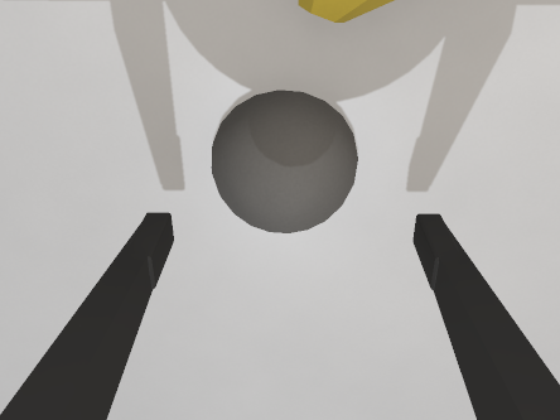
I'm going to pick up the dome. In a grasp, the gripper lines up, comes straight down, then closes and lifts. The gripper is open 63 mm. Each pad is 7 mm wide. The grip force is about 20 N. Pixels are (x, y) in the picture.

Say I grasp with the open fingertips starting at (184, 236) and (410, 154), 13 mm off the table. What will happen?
It slips out of the fingers as they lift.
